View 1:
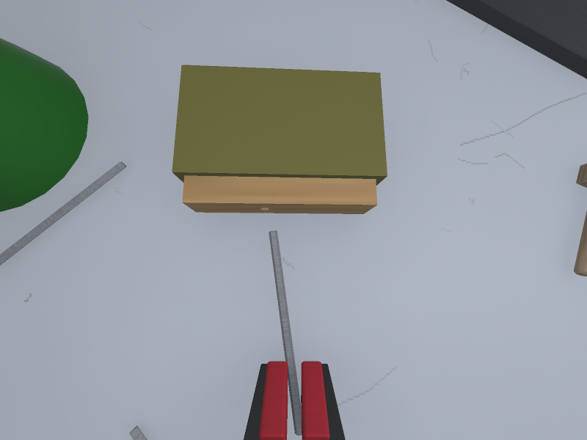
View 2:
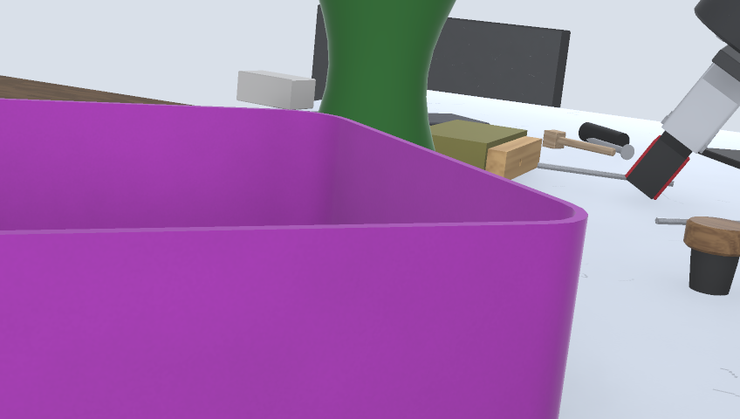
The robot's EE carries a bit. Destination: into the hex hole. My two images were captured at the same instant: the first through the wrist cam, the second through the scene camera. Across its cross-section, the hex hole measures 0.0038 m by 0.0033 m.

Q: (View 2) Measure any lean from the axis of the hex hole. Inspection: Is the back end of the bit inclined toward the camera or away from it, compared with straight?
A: The back end is inclined 8° away from the camera.
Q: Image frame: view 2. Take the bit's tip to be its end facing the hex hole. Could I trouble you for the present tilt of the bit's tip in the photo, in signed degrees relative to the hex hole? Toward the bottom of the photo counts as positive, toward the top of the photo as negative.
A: +2°
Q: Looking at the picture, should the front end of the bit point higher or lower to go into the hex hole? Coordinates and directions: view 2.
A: higher
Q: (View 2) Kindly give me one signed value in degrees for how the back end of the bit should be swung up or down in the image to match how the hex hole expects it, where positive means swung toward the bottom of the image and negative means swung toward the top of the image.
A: +2°
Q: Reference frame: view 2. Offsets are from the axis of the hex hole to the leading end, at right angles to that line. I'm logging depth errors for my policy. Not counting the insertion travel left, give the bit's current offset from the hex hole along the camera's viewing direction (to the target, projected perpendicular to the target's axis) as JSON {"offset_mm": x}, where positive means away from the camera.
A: {"offset_mm": 2.7}
